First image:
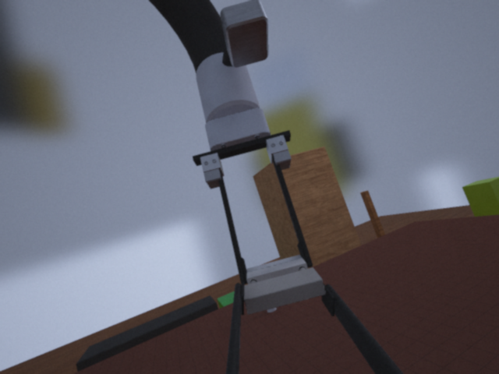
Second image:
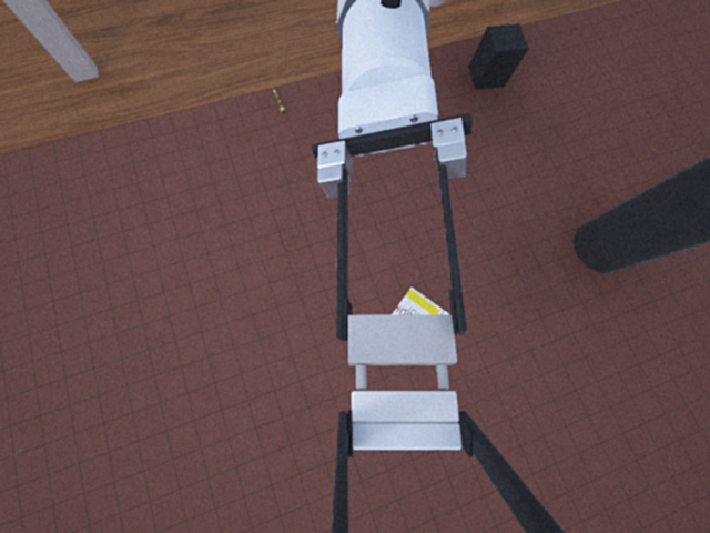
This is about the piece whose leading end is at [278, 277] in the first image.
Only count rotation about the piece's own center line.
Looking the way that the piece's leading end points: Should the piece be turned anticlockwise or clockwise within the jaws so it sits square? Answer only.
clockwise

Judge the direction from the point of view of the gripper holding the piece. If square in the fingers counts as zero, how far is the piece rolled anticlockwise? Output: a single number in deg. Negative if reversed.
16

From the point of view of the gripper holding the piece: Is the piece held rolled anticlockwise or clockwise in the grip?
anticlockwise

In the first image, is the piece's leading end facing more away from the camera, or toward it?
away

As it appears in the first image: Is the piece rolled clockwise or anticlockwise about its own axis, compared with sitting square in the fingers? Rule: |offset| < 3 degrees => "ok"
anticlockwise
